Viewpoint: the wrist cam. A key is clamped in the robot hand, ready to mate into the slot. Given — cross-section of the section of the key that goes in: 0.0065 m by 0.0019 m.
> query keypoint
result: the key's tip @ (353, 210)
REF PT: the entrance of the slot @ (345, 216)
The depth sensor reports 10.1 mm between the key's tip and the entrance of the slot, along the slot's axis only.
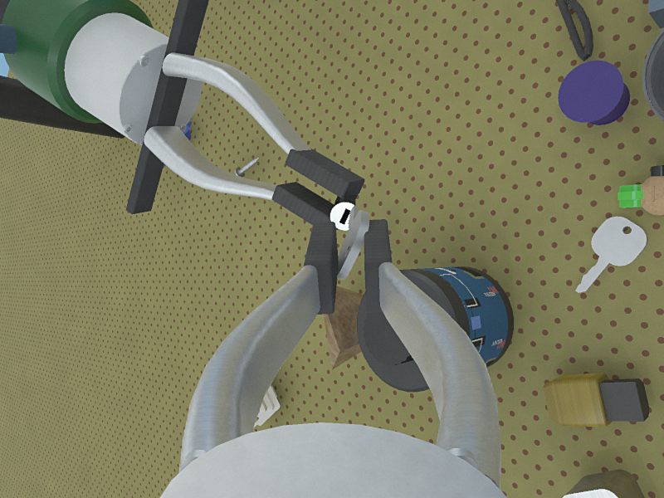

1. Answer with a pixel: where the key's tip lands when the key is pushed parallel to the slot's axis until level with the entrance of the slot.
(353, 202)
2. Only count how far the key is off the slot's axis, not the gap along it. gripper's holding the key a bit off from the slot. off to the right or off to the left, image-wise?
to the right
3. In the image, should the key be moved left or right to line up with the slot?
Left
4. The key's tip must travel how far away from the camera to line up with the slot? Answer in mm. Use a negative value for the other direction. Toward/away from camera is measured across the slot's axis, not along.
6.6
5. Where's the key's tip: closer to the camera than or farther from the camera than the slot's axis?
Closer
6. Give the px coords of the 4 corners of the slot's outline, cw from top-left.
(345, 208), (351, 210), (344, 224), (338, 222)
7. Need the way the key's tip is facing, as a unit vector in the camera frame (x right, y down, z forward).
[0.06, -0.42, 0.90]
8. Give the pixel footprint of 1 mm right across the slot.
2.4
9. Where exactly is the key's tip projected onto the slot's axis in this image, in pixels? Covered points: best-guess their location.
(344, 225)
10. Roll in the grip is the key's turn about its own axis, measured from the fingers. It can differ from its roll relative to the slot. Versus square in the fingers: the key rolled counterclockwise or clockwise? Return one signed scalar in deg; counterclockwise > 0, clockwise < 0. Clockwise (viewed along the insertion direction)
-27
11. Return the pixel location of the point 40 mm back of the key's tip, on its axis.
(351, 253)
